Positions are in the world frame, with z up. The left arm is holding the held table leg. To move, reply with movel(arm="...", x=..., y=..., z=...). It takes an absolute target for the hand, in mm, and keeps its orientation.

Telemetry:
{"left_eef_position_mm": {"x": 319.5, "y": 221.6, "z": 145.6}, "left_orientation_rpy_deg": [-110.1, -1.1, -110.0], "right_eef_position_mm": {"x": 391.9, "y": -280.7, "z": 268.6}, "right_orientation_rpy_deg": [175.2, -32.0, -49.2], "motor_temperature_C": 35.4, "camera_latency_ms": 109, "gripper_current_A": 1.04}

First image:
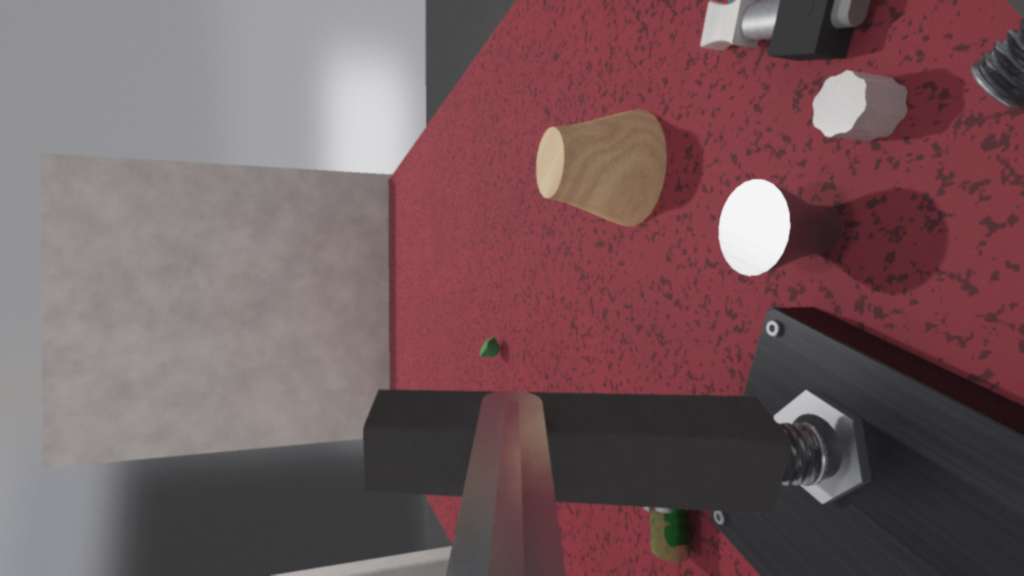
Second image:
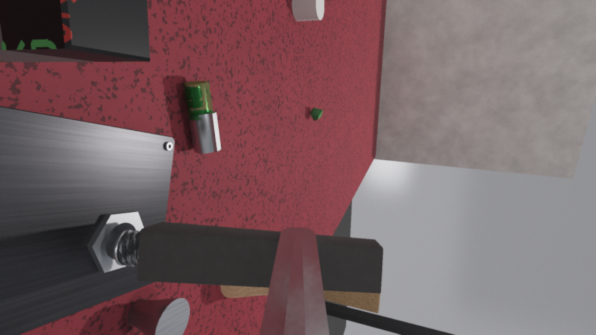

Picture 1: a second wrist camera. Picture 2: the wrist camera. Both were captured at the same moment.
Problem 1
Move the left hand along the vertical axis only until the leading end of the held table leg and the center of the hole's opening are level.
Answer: movel(arm="left", x=319.5, y=221.6, z=139.7)
